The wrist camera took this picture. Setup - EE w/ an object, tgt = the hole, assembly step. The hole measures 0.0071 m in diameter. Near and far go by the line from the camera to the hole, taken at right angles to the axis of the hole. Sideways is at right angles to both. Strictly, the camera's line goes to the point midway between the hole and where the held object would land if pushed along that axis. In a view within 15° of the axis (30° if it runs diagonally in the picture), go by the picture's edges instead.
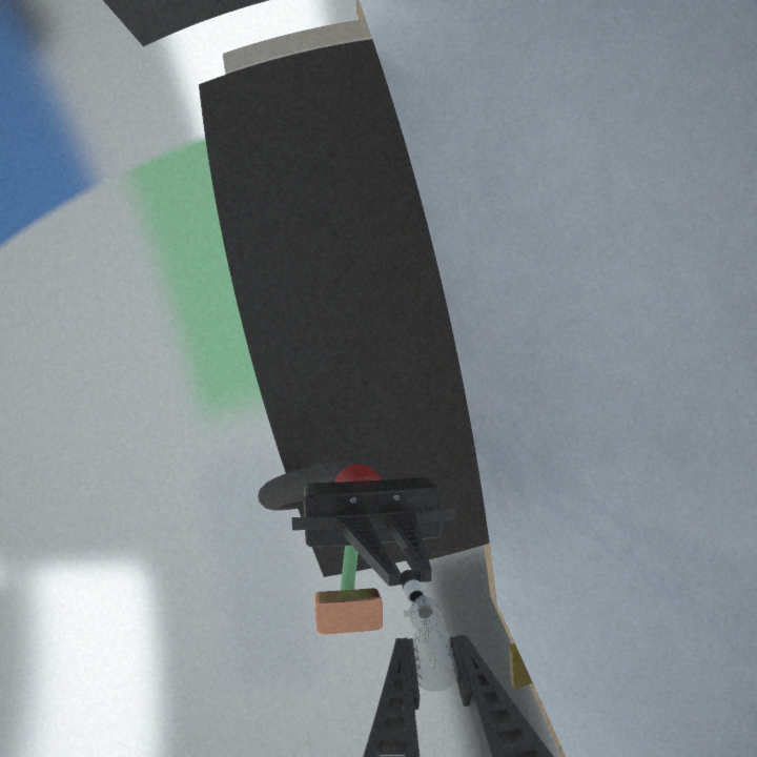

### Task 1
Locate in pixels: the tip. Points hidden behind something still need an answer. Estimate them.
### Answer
(422, 600)

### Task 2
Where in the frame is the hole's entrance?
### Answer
(416, 596)

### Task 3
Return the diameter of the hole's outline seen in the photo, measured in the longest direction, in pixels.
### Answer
14

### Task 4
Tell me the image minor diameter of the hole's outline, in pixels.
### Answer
12

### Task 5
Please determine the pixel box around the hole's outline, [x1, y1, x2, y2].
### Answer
[409, 590, 423, 602]

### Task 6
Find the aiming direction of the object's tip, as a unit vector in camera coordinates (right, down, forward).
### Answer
[0.00, 0.00, 1.00]

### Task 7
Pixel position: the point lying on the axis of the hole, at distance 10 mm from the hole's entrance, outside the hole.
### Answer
(420, 606)

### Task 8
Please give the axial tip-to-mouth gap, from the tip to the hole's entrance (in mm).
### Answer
5

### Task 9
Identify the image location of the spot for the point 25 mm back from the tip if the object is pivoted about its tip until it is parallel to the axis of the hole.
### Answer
(435, 627)

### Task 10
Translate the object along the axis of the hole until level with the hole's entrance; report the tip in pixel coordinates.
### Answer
(420, 596)

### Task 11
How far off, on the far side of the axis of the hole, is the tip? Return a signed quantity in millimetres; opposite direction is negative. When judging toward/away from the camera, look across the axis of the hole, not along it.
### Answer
+1
